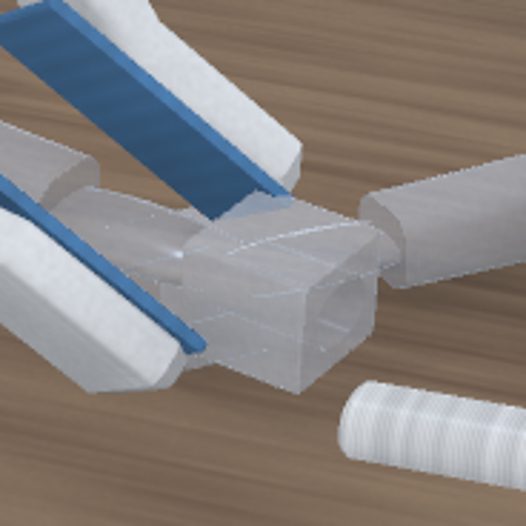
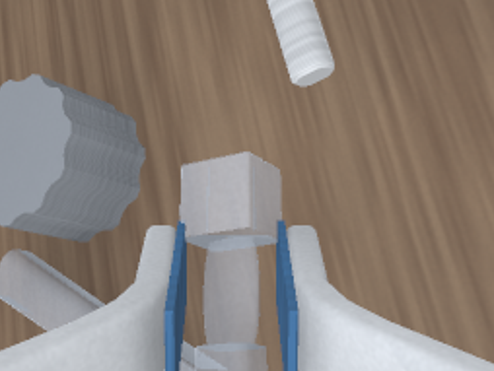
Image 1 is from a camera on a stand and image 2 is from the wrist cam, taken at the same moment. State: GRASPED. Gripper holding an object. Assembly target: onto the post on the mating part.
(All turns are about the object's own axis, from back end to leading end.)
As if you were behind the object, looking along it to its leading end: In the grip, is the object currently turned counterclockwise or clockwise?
counterclockwise

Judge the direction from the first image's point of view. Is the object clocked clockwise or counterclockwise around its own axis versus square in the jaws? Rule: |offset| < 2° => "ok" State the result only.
clockwise

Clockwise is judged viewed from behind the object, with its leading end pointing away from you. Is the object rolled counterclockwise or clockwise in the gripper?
counterclockwise

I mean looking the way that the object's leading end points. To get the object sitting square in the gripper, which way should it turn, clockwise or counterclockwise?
clockwise
